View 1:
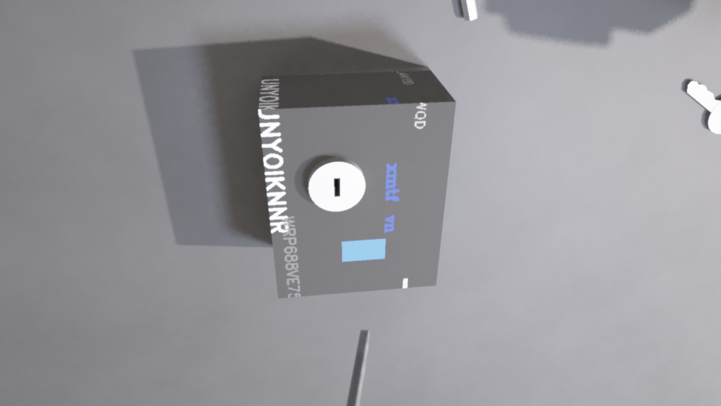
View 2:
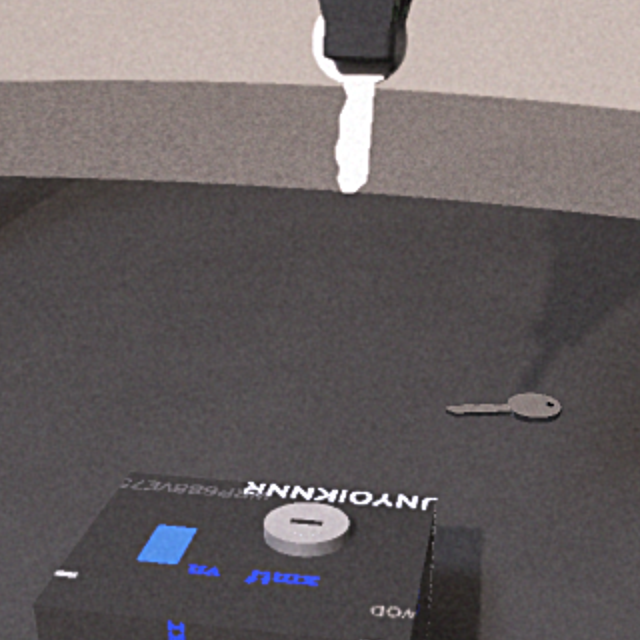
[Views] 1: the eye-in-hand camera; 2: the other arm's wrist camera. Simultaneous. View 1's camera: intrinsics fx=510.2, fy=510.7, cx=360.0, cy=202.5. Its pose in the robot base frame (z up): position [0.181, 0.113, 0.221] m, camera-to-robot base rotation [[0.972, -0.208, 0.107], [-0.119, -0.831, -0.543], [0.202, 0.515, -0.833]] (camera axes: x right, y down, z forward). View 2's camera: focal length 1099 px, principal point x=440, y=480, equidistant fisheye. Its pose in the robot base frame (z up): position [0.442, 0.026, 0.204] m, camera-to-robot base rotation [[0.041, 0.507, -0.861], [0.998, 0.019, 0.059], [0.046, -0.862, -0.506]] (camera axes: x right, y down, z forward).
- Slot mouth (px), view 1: x=337, y=187
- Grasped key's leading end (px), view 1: x=365, y=333
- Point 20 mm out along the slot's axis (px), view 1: x=342, y=214
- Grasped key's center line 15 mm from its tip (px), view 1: x=357, y=383
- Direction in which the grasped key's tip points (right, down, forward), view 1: [0.14, -0.52, 0.85]
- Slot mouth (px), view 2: x=306, y=522
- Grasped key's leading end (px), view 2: x=348, y=192
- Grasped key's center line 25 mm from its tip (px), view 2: x=356, y=88
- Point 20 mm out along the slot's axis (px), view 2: x=306, y=453
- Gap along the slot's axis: 88.5 mm
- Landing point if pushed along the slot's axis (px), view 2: x=341, y=524
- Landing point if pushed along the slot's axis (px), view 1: x=334, y=166

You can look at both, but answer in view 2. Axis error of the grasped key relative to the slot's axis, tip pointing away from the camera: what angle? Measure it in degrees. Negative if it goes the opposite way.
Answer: -15

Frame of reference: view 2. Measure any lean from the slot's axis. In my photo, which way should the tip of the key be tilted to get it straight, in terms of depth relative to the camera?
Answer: Away from the camera

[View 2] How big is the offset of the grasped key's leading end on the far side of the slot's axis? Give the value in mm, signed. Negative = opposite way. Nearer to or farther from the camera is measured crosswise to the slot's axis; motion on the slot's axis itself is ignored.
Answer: -0.9

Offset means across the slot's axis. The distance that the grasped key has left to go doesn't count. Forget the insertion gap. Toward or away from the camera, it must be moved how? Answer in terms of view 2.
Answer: Away from the camera

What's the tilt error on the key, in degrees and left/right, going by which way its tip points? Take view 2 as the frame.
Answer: 3° left

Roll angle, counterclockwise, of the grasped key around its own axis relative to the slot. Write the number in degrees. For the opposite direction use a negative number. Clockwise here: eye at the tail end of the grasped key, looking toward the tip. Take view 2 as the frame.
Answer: 0
